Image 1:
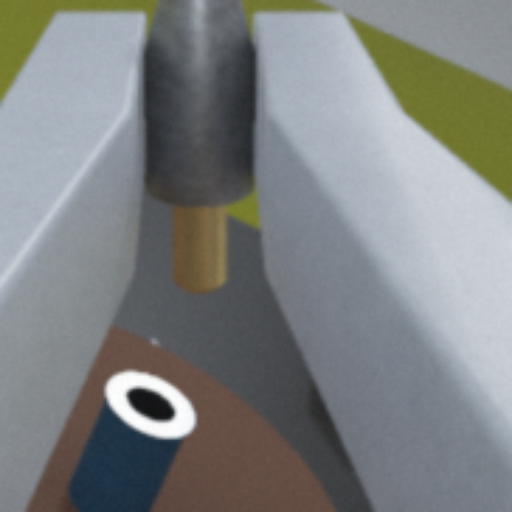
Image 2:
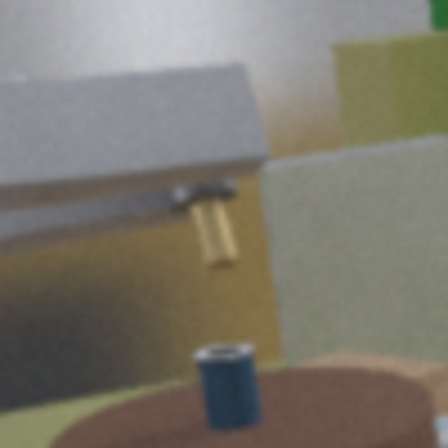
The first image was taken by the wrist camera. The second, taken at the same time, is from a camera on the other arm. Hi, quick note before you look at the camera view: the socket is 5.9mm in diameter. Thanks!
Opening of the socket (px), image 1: (150, 404)
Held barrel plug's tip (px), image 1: (199, 285)
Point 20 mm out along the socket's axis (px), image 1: (224, 239)
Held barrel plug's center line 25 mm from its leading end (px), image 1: (199, 52)
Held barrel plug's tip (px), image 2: (223, 267)
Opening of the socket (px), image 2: (224, 351)
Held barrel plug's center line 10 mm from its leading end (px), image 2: (205, 207)
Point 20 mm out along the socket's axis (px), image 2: (204, 228)
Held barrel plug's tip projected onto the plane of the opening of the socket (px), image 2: (236, 349)
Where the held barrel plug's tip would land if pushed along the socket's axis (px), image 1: (151, 393)
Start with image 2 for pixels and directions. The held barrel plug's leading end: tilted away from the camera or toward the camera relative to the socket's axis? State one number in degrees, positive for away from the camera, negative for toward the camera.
-21
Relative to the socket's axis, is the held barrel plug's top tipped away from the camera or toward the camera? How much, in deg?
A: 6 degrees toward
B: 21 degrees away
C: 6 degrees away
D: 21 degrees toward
B
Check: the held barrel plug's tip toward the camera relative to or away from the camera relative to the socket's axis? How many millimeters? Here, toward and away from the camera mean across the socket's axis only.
Away, 0.8 mm
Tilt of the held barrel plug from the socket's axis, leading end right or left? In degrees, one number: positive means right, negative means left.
7
